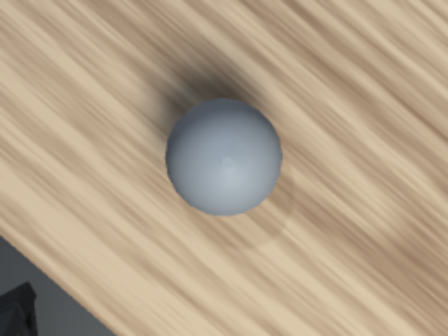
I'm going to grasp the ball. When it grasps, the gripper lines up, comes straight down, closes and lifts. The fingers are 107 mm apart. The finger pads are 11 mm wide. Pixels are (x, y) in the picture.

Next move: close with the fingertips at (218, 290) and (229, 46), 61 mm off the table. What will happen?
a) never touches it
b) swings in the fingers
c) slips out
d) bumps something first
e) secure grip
a
